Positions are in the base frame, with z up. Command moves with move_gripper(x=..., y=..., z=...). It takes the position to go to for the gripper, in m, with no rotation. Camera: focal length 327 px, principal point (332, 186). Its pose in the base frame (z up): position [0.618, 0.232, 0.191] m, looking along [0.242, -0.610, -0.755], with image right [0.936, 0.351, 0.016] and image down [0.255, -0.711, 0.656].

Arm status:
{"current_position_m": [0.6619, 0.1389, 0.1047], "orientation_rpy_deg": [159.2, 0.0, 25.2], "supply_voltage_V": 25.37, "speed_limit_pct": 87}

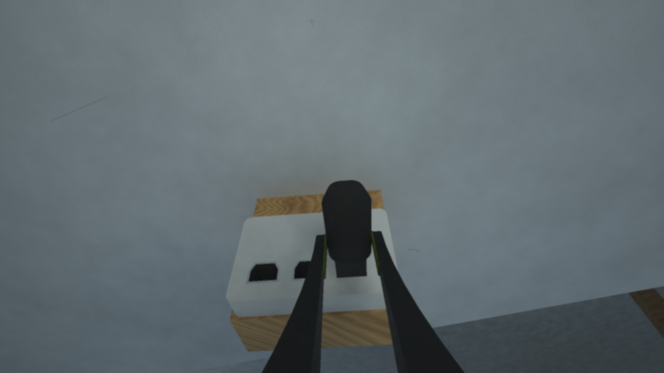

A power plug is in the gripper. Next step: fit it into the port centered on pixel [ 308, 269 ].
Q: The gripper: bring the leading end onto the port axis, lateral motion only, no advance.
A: move_gripper(x=0.6439, y=0.1304, z=0.0986)
